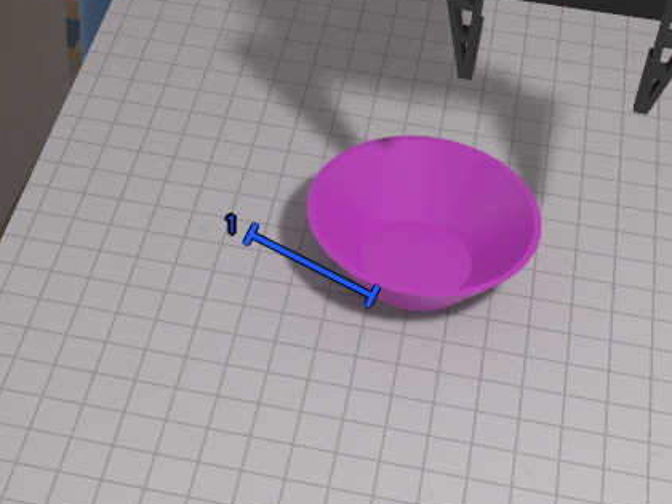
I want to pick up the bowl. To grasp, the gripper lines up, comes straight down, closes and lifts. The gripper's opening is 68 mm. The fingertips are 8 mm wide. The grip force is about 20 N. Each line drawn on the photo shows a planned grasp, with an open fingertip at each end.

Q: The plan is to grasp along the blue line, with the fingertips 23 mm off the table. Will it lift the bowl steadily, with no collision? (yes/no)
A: no
